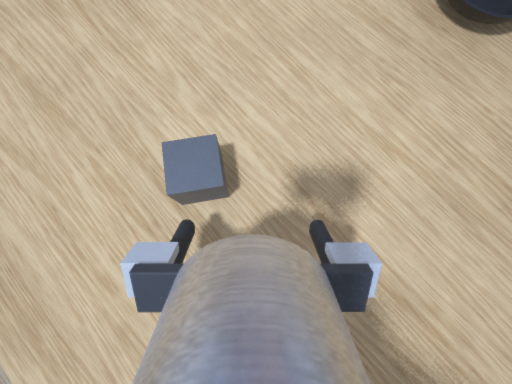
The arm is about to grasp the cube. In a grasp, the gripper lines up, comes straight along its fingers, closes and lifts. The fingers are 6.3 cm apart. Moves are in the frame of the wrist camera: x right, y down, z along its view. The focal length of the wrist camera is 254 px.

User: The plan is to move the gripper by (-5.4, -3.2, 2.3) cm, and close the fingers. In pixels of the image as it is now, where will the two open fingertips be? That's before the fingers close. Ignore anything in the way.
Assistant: (119, 171) and (217, 172)

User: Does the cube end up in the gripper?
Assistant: No.

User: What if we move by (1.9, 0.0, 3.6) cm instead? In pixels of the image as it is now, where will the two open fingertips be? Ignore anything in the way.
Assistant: (234, 220) and (325, 220)

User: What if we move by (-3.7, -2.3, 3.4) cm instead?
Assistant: (152, 187) and (244, 187)

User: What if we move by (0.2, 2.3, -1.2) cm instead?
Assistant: (194, 275) and (318, 275)
